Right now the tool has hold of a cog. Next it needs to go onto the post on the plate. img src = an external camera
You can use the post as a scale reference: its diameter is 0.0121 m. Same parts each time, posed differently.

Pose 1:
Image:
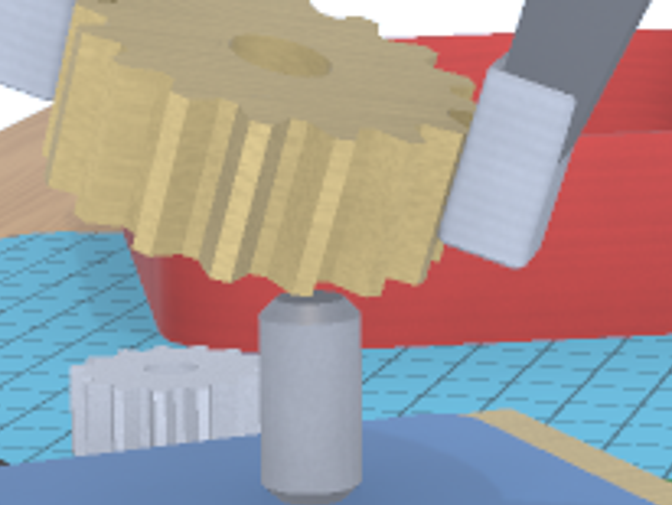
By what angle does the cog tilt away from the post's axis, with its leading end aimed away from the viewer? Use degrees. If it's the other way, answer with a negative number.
+11
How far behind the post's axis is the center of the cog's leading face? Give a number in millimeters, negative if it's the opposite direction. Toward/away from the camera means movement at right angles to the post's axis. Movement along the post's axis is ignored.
+2.8

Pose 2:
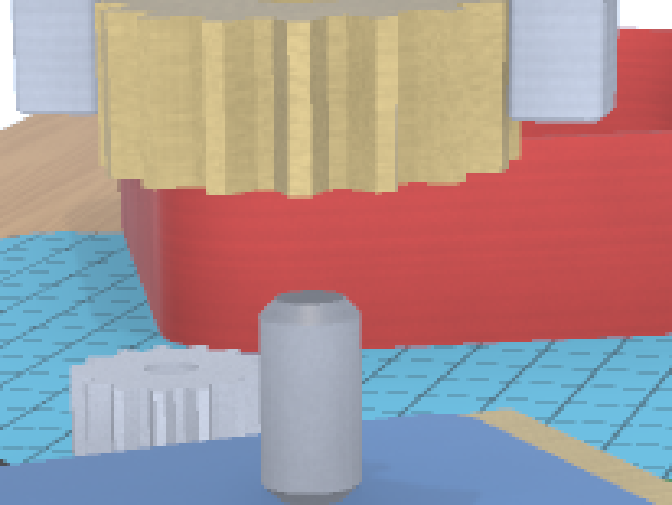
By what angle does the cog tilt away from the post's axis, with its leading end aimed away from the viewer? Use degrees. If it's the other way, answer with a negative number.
0
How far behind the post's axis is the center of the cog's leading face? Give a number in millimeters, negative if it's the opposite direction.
0.0

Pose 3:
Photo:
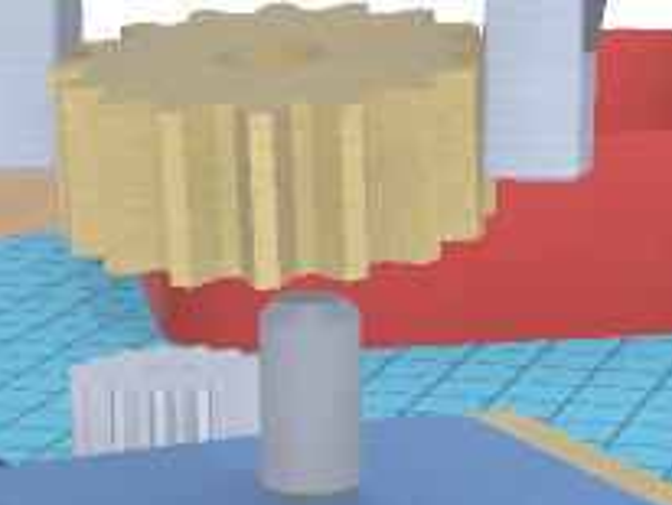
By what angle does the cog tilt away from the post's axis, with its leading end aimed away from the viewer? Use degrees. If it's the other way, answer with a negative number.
+7
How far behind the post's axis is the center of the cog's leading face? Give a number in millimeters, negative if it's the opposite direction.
-13.9

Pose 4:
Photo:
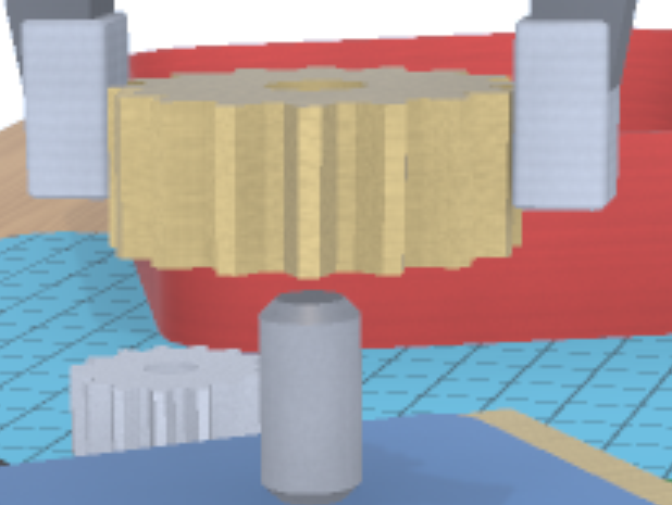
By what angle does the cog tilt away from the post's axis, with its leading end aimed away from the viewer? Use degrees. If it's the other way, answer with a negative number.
-2
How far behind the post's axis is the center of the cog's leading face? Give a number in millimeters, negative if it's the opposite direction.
+2.8

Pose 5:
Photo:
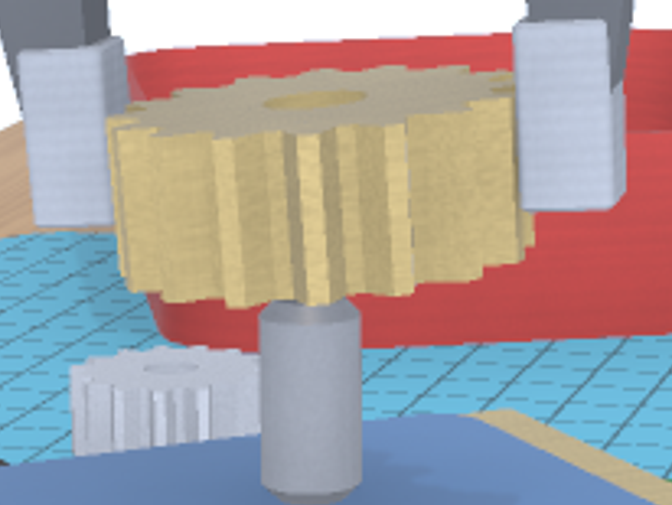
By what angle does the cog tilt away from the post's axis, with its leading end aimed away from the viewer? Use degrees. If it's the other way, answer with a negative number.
+1
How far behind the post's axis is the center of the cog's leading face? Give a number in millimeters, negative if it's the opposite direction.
-0.5

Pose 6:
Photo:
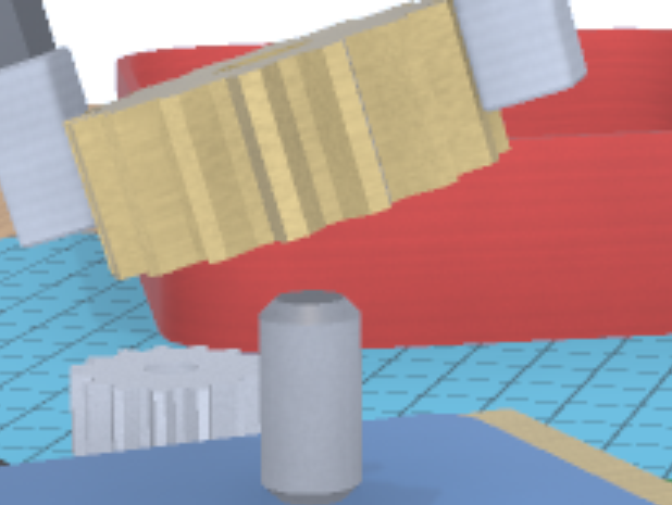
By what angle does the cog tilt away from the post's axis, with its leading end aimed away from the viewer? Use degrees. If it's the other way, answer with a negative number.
-4
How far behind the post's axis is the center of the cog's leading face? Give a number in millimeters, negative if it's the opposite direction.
0.0

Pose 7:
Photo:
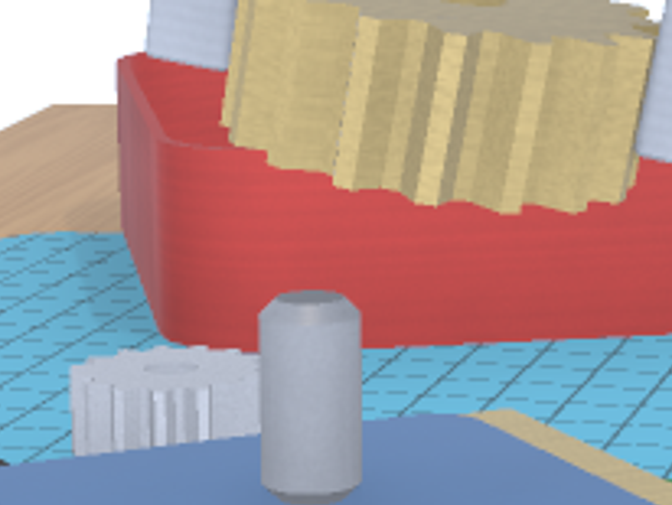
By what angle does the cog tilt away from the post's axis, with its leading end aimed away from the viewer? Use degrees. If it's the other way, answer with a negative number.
+4
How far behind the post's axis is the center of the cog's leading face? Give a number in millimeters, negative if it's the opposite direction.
+2.9

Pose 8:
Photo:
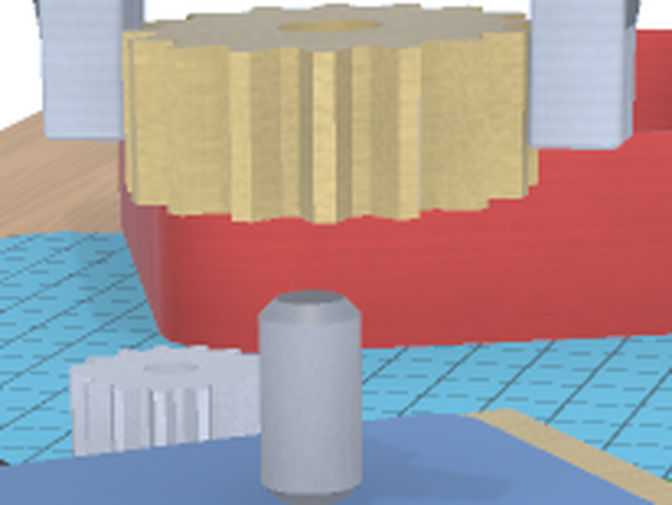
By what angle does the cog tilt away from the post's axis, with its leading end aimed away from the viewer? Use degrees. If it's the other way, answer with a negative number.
0
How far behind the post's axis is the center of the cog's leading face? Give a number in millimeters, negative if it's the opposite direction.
+5.5
